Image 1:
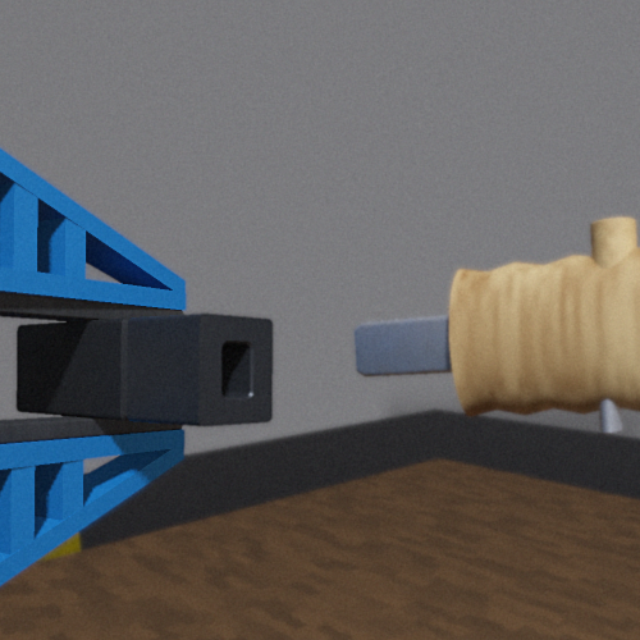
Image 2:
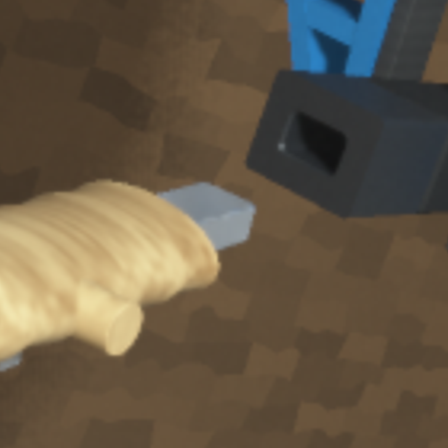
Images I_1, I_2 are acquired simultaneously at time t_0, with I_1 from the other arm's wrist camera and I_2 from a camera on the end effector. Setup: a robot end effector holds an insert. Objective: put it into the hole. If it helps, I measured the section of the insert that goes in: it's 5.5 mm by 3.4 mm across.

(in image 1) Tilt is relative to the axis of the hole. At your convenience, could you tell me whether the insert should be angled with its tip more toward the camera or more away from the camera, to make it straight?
Away
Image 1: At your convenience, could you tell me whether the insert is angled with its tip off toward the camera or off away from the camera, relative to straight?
Toward
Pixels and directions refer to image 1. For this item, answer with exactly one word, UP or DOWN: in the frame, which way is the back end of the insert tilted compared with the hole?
UP
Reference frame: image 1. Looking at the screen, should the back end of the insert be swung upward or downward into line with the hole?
downward
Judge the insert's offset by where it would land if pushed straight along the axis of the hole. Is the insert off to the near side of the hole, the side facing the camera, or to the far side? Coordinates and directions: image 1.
far
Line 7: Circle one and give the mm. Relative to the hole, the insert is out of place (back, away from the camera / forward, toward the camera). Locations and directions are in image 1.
Back, away from the camera, 5.1 mm
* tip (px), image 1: [363, 350]
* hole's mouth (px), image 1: [237, 370]
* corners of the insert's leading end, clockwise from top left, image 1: [353, 327], [369, 328], [372, 372], [356, 373]
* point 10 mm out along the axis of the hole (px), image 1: [303, 370]
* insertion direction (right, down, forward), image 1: [-0.84, -0.01, 0.55]
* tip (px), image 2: [228, 210]
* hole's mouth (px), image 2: [312, 143]
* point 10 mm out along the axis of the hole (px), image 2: [251, 142]
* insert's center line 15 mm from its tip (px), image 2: [117, 243]
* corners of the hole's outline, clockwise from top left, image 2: [293, 110], [346, 137], [332, 176], [279, 149]
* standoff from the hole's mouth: 13.4 mm
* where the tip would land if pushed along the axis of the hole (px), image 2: [312, 206]
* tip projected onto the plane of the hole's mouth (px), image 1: [274, 351]
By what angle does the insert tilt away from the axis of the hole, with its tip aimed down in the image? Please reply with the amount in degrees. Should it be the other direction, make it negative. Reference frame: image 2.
-8
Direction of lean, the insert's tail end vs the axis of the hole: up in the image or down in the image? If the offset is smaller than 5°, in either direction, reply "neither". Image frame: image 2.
down
